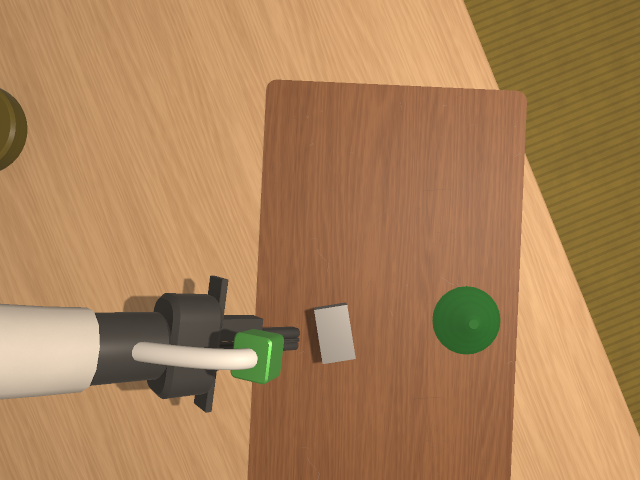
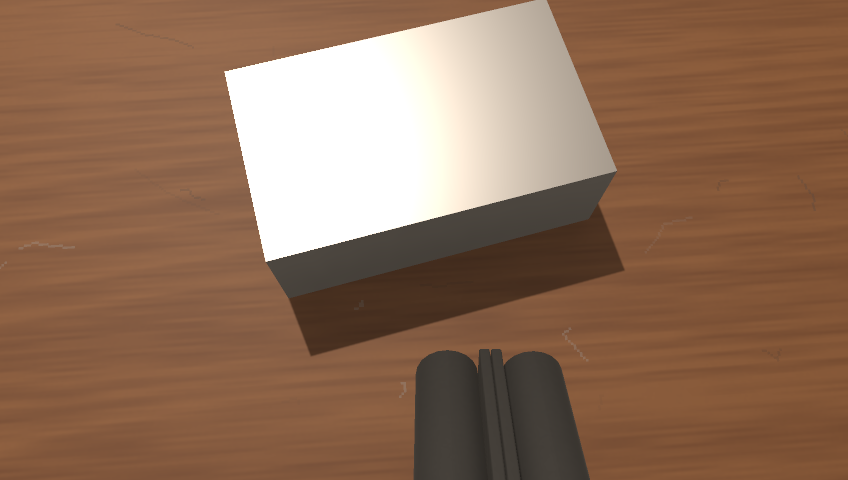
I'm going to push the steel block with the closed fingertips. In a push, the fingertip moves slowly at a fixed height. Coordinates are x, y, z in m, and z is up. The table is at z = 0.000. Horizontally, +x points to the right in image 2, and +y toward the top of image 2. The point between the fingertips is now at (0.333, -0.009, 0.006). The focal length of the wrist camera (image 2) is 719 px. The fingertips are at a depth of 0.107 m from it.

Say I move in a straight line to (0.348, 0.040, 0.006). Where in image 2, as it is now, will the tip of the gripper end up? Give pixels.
(561, 100)

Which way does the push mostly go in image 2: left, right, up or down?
up

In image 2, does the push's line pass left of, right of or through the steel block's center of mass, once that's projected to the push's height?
Right of it

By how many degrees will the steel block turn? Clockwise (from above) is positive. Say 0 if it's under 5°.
-40
